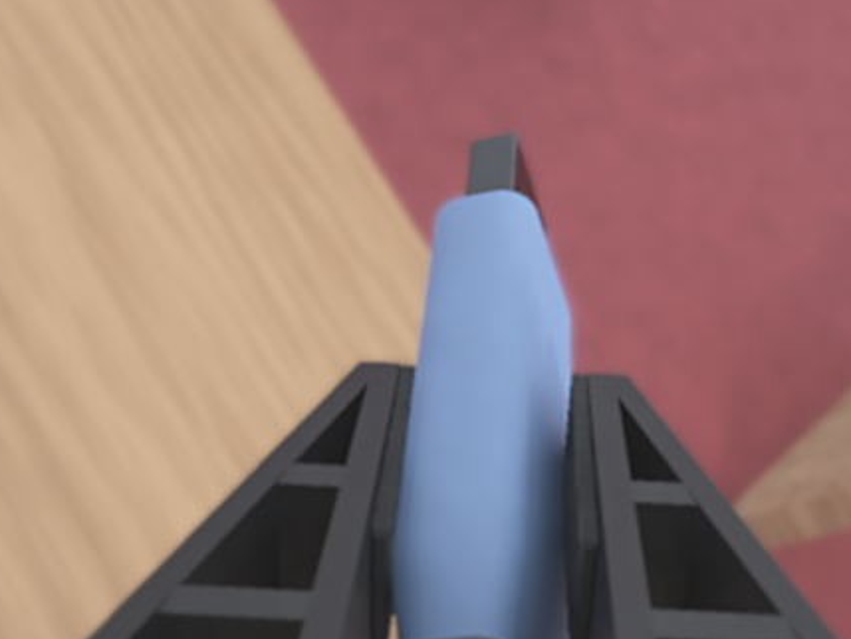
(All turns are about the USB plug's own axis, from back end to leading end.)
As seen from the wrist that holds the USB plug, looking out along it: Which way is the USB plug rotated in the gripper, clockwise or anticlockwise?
Anticlockwise

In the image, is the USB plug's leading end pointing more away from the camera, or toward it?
Away

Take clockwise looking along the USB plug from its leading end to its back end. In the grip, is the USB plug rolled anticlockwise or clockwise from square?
Clockwise

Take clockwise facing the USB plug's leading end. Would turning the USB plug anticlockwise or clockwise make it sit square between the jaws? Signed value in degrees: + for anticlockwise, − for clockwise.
17.6
